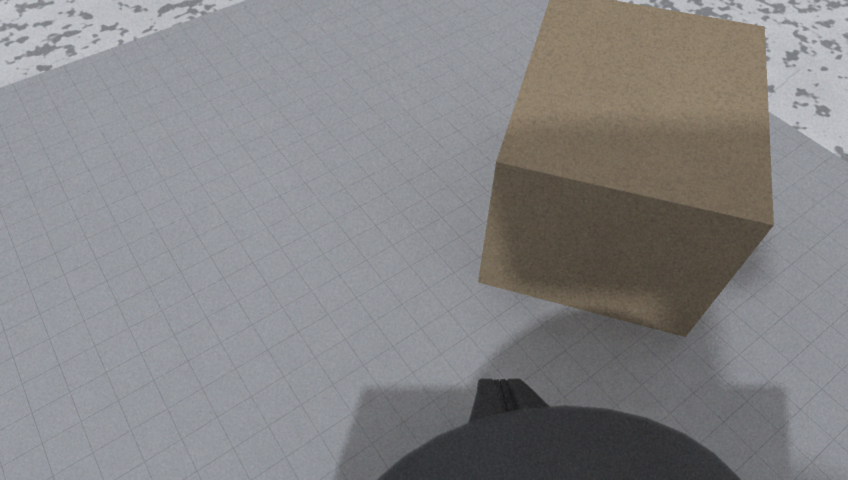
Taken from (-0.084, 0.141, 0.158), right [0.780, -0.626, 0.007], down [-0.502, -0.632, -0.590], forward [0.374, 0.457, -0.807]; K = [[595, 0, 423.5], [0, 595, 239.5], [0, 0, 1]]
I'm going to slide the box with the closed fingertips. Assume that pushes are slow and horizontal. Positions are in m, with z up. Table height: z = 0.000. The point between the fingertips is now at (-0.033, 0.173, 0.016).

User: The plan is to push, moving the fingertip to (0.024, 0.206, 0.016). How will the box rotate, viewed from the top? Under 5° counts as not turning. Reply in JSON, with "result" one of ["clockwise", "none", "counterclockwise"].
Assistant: {"result": "clockwise"}
